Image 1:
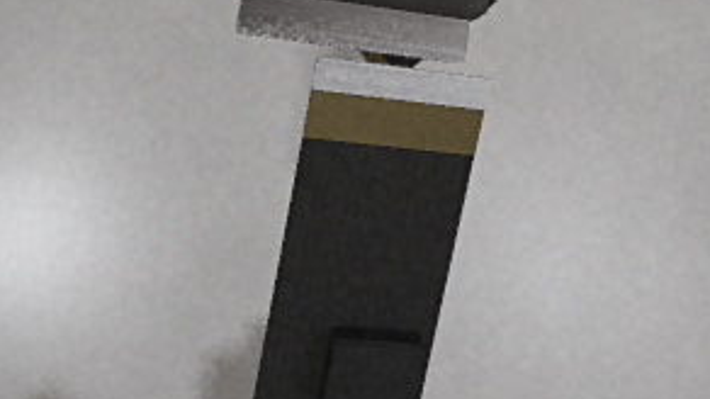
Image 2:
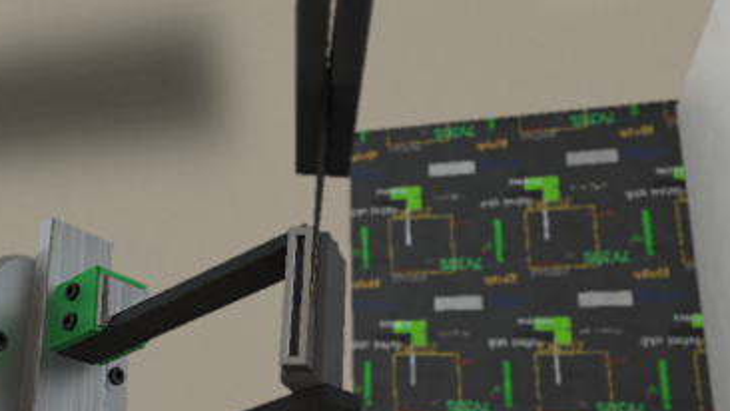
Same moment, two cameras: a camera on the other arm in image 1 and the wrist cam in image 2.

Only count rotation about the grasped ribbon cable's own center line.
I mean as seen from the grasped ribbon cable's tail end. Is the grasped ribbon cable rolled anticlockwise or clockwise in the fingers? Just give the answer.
Clockwise
